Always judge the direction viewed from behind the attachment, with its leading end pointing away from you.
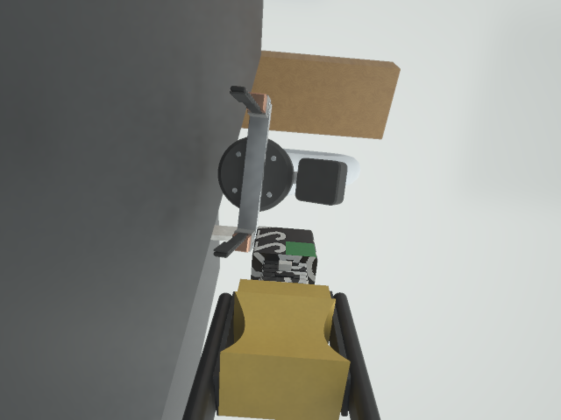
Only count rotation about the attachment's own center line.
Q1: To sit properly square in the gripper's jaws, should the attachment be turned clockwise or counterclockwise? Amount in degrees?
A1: 5° counterclockwise
